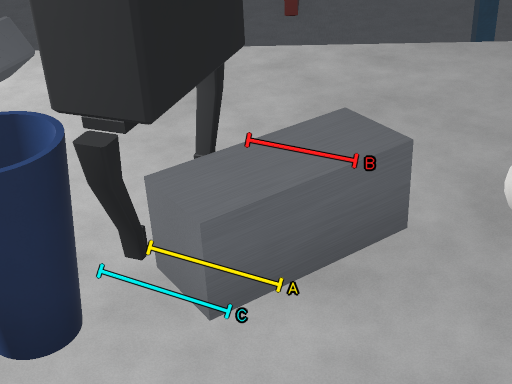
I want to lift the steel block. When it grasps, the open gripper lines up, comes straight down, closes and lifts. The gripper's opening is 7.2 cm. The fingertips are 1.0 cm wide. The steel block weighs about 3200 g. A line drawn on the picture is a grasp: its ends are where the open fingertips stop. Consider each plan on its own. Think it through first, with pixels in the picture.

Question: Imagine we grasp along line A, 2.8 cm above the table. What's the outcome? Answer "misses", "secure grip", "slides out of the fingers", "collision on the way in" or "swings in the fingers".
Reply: Open fingertips: (149, 247) and (279, 284)
Way in: clear.
The fingers overlap it by 2.9 cm from their tips.
They meet a corner or a slope.
That's too steep for friction to hold.
Answer: slides out of the fingers

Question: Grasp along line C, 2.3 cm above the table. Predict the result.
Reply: Open fingertips: (100, 270) and (228, 311)
Way in: a finger hits the cup at (63, 129).
Answer: A finger hits the cup on the way in.
